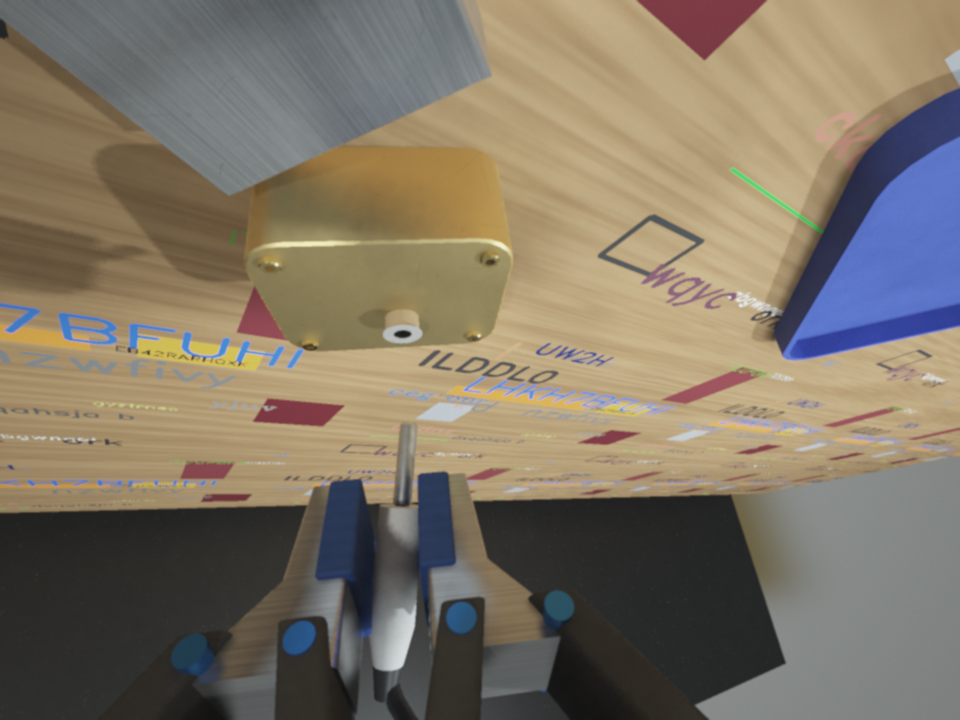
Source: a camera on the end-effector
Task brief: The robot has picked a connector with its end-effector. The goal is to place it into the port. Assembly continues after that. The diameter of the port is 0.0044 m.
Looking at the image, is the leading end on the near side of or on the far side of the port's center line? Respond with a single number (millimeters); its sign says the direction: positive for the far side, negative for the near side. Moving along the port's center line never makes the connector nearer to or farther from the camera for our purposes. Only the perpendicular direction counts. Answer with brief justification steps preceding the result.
Leading end at [409, 422], port at [402, 334]
Gap along the axis ≈ 22.0 mm
Pushed straight in, it lands at [404, 335]
Its miss has a component of 1.5 px to the far side
Scale that way ≈ 1.94 px/mm
Offset = 1.5 / 1.94 = 0.8 mm
So: +0.8

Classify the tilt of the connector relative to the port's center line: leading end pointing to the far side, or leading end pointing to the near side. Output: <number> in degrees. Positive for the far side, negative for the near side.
-14

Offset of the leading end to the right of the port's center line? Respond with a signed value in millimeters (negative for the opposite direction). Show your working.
Leading end at [409, 422], port at [402, 334]
Gap along the axis ≈ 22.0 mm
Pushed straight in, it lands at [404, 335]
Its miss has a component of 1.8 px right
Scale that way ≈ 4.18 px/mm
Offset = 1.8 / 4.18 = 0.4 mm
So: +0.4

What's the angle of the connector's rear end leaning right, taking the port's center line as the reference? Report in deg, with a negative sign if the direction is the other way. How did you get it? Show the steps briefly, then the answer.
Leading end at [409, 422]
30 mm back along its center line: [396, 565]
If it were straight, that would be at [416, 568]
The difference has a component of 20.5 px left
At about 4.98 px/mm, that's 20.5 / 4.98 = 4.1 mm
Its rear end leans asin(4.1 / 30) = 8° that way, so its leading end points right
So: -8

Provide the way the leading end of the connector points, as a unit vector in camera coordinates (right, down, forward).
[0.06, -0.98, 0.20]

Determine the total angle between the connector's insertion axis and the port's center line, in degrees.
16 degrees
